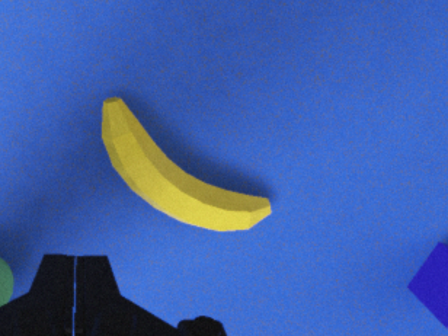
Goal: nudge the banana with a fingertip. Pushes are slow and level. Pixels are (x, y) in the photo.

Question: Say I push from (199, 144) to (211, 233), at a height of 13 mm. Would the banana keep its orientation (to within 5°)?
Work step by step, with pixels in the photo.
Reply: In the photo, it goes mostly down.
The center of mass is at (175, 183).
The push's line passes right of the center of mass.
Pushing down, right of the center of mass, turns it clockwise.
Answer: No
